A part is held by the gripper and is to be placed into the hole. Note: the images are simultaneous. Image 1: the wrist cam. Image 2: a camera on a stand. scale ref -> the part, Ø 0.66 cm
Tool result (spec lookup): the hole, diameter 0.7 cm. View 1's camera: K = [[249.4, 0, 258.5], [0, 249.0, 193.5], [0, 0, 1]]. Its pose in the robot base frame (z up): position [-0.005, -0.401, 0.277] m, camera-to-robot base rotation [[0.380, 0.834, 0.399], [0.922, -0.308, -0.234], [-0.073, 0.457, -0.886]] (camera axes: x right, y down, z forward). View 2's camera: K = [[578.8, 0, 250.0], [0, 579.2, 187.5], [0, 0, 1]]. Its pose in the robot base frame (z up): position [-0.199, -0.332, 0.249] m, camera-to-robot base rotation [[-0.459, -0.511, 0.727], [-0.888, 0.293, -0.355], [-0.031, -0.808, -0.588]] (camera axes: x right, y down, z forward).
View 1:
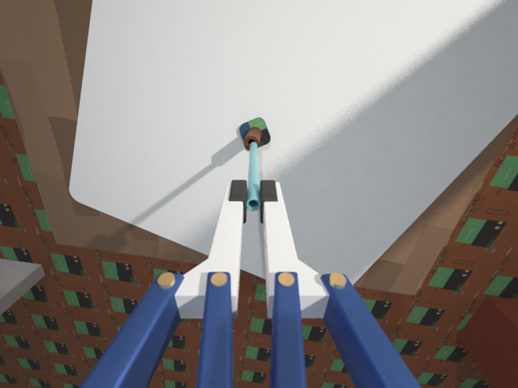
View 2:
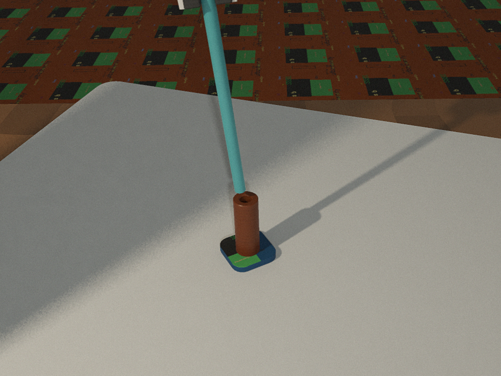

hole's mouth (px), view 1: (251, 143)
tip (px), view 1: (253, 145)
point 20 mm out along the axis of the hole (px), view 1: (248, 149)
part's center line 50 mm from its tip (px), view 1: (253, 159)
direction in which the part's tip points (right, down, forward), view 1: [-0.02, -0.39, 0.92]
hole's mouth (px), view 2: (245, 198)
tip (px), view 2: (240, 189)
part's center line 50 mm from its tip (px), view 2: (228, 118)
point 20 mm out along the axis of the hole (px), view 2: (244, 170)
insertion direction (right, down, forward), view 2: [0.03, 0.81, 0.59]
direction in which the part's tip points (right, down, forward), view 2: [0.12, 0.75, 0.65]
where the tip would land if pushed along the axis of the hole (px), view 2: (240, 198)
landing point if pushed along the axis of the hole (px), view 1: (254, 143)
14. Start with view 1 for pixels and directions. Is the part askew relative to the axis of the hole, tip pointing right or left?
left
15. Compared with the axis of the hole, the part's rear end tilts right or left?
right
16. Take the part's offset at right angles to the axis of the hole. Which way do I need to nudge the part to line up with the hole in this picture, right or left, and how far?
Left, 3 mm
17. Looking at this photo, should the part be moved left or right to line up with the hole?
It should be moved left.
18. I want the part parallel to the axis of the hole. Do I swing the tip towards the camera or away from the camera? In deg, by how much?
towards, 6.0°
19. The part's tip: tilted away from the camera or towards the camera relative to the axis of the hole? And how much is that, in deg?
away, 6.0°
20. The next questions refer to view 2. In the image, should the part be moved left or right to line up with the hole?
Right
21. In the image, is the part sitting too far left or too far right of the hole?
Left
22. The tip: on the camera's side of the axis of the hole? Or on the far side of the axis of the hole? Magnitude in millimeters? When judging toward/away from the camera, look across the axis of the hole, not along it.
0 mm
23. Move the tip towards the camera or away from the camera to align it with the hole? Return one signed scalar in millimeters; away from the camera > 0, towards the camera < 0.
0
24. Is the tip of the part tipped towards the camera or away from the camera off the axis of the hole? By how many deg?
away, 4.8°
